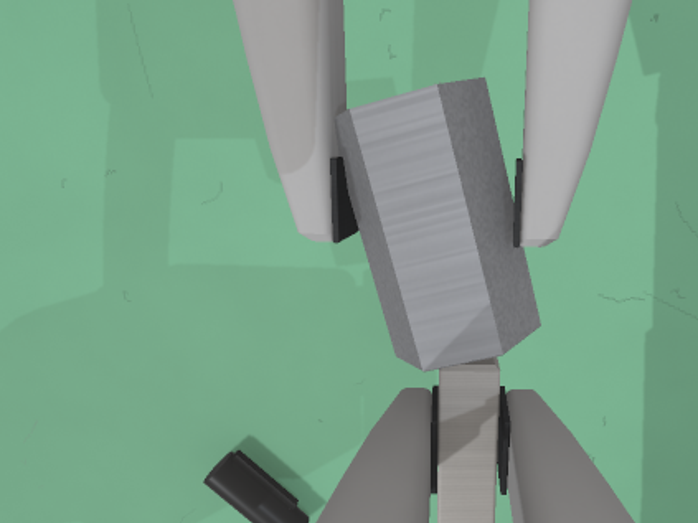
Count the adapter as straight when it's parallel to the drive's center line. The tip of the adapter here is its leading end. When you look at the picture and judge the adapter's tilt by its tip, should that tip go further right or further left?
The tip should go further left.

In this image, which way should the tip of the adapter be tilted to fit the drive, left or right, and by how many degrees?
Left, 15.1 degrees

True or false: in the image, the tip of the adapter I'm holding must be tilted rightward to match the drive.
False

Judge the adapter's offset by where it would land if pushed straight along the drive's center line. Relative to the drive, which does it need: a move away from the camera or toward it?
away
